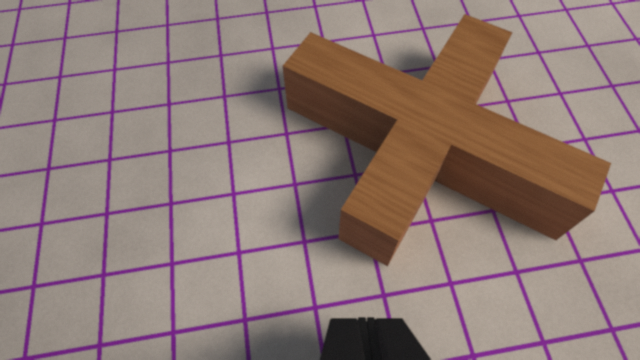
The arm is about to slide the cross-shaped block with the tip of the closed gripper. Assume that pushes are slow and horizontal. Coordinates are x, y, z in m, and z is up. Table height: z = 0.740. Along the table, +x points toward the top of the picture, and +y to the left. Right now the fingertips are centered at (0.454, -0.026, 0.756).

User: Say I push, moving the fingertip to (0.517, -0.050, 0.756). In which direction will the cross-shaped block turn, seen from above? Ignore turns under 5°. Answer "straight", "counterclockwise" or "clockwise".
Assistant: straight
